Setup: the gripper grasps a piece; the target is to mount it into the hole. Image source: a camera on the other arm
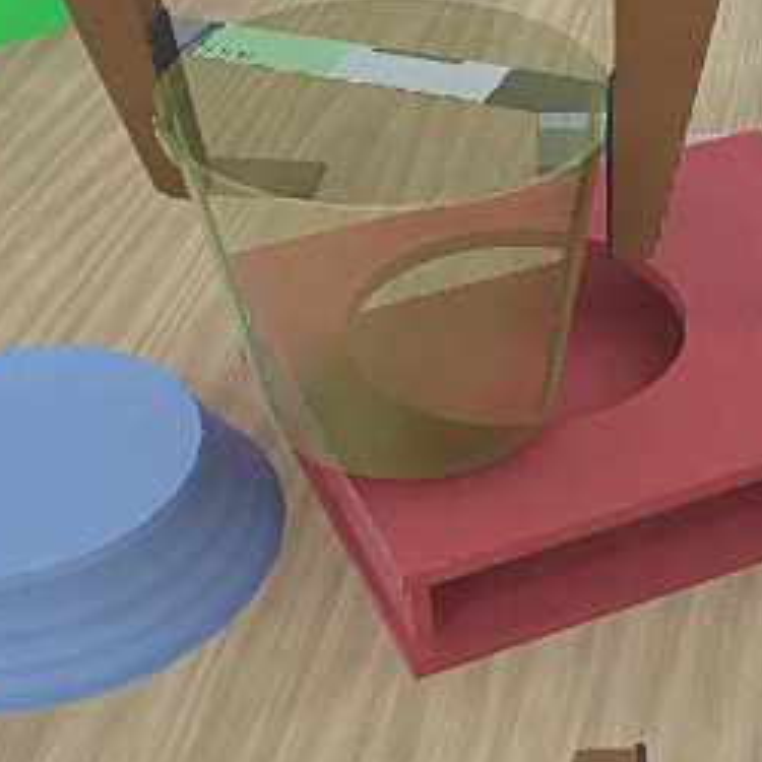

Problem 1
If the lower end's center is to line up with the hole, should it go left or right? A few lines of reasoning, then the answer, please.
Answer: Lower end at x=410, y=384, hole at x=515, y=318
Gap along the axis ≈ 3.5 mm
Pushed straight in, it lands at x=412, y=402
Its miss has a component of 108.5 px left
Scale that way ≈ 5.98 px/mm
Offset = 108.5 / 5.98 = 18.1 mm
Answer: right
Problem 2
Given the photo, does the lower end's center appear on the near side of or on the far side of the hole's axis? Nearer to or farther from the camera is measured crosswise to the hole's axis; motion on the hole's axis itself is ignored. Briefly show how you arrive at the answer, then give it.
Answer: Lower end at x=410, y=384, hole at x=515, y=318
Gap along the axis ≈ 3.5 mm
Pushed straight in, it lands at x=412, y=402
Its miss has a component of 77.8 px to the near side
Scale that way ≈ 3.52 px/mm
Offset = 77.8 / 3.52 = 22.1 mm
Answer: near side
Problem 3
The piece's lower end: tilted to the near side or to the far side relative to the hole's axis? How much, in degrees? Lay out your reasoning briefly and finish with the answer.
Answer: If it were straight, the piece would be seen about 54° from end-on
It's seen about 54° from end-on
Its top leans 54 - 54 = 0°
Answer: 0°
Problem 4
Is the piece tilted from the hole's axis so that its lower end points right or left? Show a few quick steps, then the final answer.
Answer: Lower end at x=410, y=384
30 mm back along its center line: x=397, y=209
If it were straight, that would be at x=391, y=209
The difference has a component of 6.2 px right
At about 7.05 px/mm, that's 6.2 / 7.05 = 0.9 mm
Its top leans asin(0.9 / 30) = 2° that way, so its lower end points left
Answer: left
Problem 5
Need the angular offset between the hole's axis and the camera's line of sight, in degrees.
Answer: 57°
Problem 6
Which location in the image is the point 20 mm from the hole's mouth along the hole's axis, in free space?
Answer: x=512, y=211
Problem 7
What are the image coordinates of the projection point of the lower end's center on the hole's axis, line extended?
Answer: x=514, y=301
